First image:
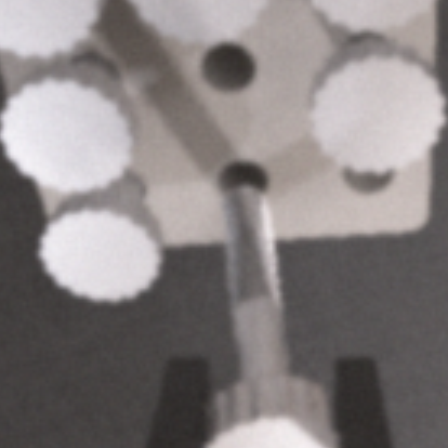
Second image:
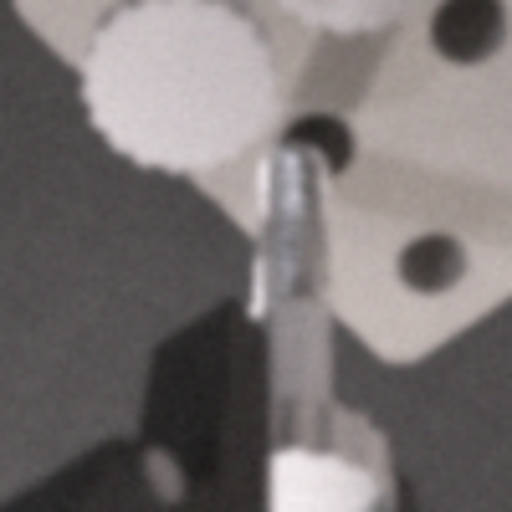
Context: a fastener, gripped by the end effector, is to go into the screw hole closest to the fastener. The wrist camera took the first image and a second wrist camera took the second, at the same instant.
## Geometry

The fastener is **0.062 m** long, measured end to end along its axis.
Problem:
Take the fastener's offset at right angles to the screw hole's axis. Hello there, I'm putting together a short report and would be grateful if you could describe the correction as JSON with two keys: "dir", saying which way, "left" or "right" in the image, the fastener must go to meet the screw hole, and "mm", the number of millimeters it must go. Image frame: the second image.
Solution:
{"dir": "right", "mm": 3.6}
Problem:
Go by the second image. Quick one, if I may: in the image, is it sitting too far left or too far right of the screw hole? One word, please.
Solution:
left
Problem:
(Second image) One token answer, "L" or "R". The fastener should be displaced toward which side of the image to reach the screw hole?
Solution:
R
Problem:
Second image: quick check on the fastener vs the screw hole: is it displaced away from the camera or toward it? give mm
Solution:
away from the camera, 2.2 mm
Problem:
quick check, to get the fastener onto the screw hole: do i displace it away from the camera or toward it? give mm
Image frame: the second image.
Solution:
toward the camera, 2.2 mm
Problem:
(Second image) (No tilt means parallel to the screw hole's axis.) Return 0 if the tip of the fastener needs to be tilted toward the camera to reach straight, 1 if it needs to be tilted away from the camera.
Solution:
1
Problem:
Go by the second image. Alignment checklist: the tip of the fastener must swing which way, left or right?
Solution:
left
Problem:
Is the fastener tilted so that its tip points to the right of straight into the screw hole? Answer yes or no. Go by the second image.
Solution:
yes
